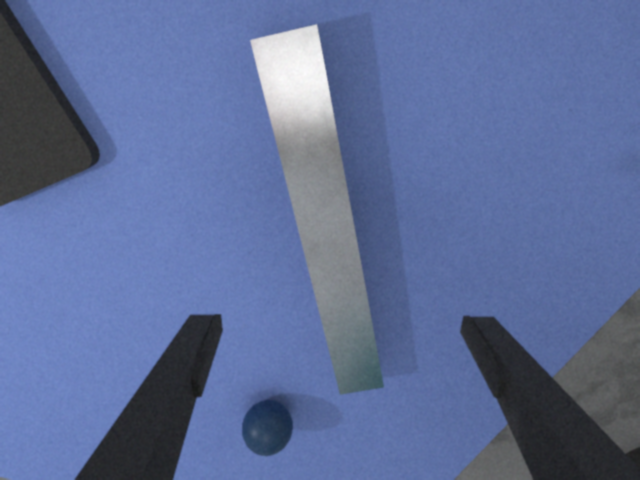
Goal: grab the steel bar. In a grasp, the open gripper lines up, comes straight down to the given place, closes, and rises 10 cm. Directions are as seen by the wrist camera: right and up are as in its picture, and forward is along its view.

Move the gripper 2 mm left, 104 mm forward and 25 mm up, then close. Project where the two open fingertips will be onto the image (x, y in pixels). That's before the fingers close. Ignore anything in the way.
[264, 240] and [393, 241]

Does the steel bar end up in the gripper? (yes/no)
yes

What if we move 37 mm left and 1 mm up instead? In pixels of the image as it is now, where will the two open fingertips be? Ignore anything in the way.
[101, 319] and [341, 320]

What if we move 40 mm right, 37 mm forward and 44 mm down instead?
[346, 413] and [528, 413]
